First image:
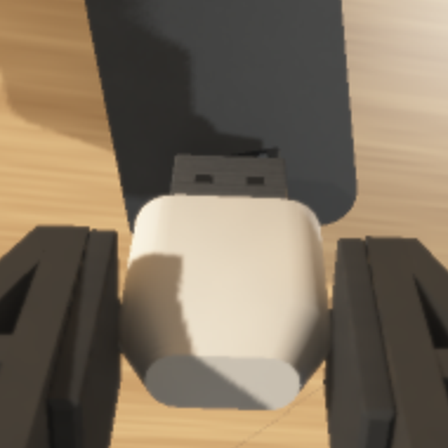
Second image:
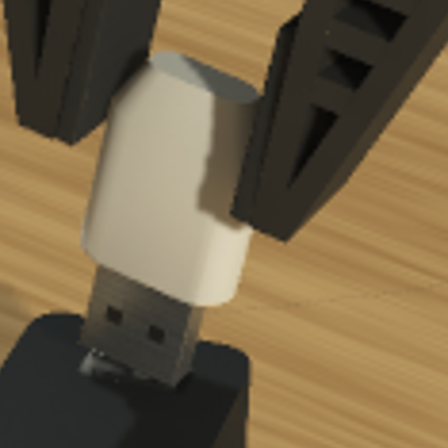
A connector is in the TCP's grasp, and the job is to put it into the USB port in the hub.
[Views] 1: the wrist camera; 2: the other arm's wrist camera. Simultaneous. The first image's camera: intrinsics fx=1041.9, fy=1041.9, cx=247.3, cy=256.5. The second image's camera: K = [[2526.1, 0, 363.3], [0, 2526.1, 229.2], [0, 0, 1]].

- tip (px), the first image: (230, 174)
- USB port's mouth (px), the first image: (227, 176)
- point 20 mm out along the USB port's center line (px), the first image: (256, 253)
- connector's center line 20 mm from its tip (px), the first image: (226, 272)
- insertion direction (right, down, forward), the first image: [-0.15, -0.43, 0.89]
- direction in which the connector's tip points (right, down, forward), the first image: [0.00, -0.53, 0.85]
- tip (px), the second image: (133, 358)
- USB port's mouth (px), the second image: (137, 370)
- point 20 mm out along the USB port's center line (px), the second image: (141, 221)
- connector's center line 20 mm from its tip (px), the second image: (171, 207)
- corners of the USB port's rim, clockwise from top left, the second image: (92, 347), (196, 369), (183, 394), (77, 372)
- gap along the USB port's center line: 2.6 mm
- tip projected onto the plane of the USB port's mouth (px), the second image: (133, 377)
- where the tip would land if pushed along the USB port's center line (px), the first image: (226, 165)
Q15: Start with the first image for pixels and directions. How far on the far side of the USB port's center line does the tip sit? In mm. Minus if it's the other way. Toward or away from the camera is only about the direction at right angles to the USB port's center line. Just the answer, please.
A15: -1.3
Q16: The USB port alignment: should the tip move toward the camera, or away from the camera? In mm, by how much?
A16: away, 1.3 mm
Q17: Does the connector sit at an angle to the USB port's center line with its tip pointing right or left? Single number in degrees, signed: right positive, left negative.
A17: 10
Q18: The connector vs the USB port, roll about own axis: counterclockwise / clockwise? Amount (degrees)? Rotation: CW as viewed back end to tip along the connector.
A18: clockwise, 9 degrees
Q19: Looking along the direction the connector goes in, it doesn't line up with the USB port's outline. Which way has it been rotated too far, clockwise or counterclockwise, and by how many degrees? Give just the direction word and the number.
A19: clockwise 9
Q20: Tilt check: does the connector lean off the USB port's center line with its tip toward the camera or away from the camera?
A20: toward
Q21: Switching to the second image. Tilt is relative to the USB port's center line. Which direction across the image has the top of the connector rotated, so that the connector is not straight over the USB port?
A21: Right
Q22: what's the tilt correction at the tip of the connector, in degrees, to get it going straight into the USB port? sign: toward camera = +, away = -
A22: -2°
